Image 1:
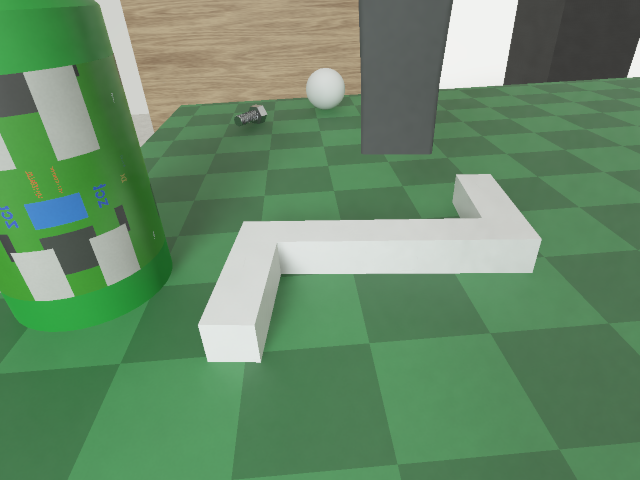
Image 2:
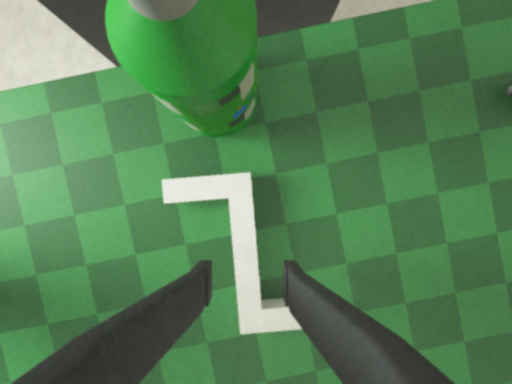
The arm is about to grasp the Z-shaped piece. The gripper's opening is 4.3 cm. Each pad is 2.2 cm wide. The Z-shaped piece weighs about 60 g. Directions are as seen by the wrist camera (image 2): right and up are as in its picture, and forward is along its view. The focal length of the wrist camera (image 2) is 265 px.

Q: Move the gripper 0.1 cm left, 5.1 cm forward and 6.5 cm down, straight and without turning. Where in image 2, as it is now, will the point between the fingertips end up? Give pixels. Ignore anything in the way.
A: (248, 339)

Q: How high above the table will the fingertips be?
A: 1.1 cm

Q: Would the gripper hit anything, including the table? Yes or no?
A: Yes
